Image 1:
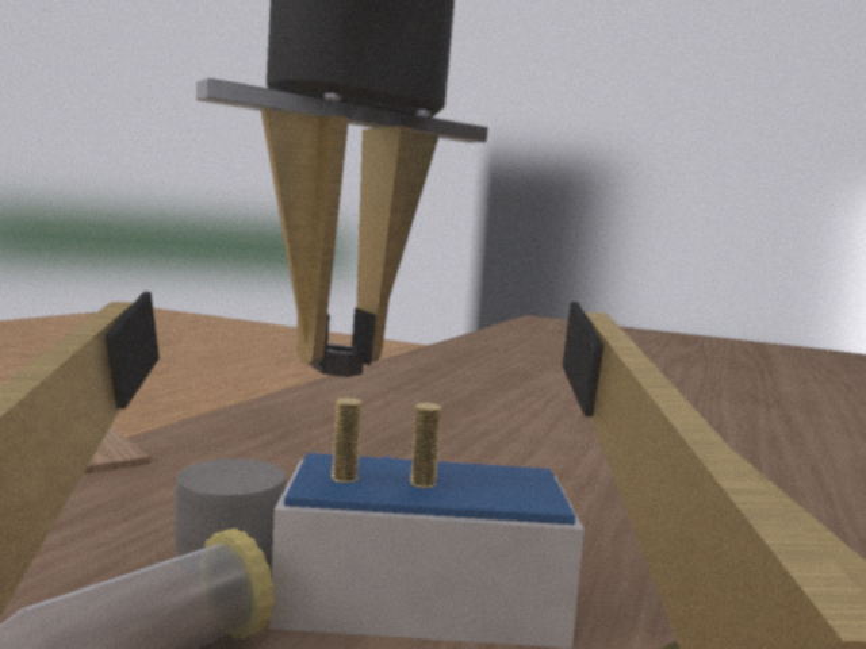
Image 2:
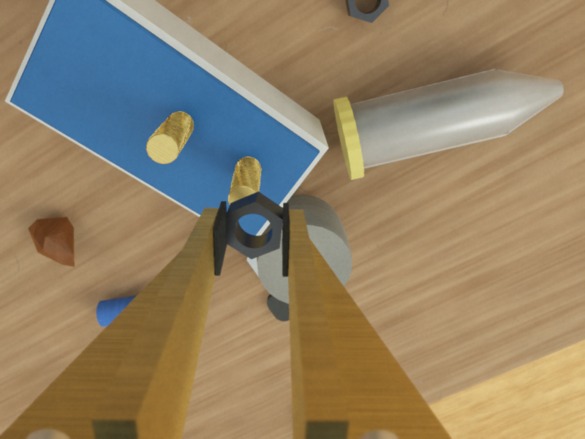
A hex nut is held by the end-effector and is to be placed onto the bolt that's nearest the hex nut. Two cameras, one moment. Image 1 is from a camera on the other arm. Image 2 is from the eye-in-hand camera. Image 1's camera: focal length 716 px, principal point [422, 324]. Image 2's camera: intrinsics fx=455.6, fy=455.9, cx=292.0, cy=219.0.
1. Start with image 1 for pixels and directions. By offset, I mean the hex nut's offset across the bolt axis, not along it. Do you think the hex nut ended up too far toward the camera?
Yes
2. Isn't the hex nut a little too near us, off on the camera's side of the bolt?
Yes
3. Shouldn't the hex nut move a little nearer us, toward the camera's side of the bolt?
No
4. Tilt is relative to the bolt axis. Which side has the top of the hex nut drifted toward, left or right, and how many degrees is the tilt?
Right, 4°
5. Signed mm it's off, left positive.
4.8 mm
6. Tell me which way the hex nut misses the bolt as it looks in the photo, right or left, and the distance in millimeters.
Left, 4.8 millimeters
